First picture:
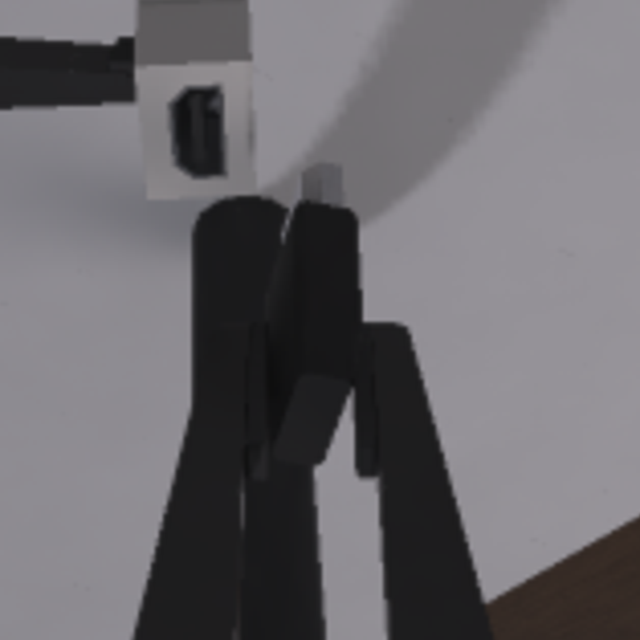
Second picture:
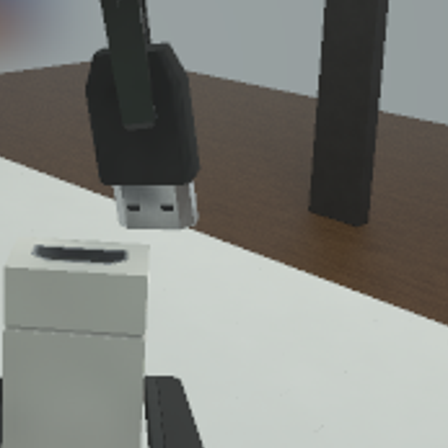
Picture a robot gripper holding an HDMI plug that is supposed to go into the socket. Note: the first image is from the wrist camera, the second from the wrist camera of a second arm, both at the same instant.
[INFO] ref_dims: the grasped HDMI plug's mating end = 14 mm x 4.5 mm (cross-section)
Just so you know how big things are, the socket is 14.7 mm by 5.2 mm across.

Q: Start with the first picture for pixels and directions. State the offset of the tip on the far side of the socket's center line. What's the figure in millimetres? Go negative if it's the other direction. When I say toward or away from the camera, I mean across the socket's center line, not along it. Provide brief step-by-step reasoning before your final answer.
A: The first picture: tip at [309, 205], socket at [197, 133]
The second picture: tip at [157, 224], socket at [79, 255]
Let g be the gap along the axis, d the offset away from the first picture's camera, and s the offset to the right in the first picture
s ≈ 12.9 mm
In the first picture it looks 8.9 mm out along the axis: 0.74 g + 0.67 d - 0.03 s = 8.9
In the second picture it looks 13.6 mm across the axis (right is positive): 1.0 d + 0.08 s = 13.6
Solving: g = 1.2 mm, d = 12.6 mm
Answer: 12.6
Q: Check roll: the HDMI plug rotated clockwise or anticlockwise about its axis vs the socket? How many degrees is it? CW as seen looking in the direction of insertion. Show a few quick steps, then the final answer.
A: Across its tip, its midline runs from [291, 201] to [327, 208]
Matched to the socket, that would run from [291, 205] to [327, 204]
So it's rolled about 15° clockwise
Answer: clockwise, 15 degrees
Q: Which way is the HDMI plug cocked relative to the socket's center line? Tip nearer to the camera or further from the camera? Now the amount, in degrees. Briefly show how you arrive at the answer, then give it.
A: If it were straight, the HDMI plug would be seen about 51° from end-on
It's seen about 41° from end-on
Its tail end leans 51 - 41 = 10° nearer to the camera, so its tip points further from the camera
Answer: further, 10 degrees
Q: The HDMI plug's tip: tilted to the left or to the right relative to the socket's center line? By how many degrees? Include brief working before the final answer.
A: Tip at [309, 205]
30 mm back along its center line: [311, 401]
If it were straight, that would be at [329, 433]
The difference has a component of 17.2 px to the left
At about 9.61 px/mm, that's 17.2 / 9.61 = 1.8 mm
Its tail end leans asin(1.8 / 30) = 3° that way, so its tip points to the right
Answer: right, 3 degrees
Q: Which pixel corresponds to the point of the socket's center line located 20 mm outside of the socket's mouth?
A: [198, 276]
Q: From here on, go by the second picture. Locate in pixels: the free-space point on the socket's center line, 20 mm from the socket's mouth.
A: [82, 138]
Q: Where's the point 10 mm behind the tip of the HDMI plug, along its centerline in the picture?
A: [149, 172]
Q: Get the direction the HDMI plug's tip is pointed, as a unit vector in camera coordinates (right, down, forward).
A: [0.15, 0.96, 0.22]
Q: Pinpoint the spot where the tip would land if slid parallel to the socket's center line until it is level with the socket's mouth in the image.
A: [156, 231]
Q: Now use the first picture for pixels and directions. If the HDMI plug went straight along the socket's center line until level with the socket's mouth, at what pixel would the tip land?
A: [308, 197]
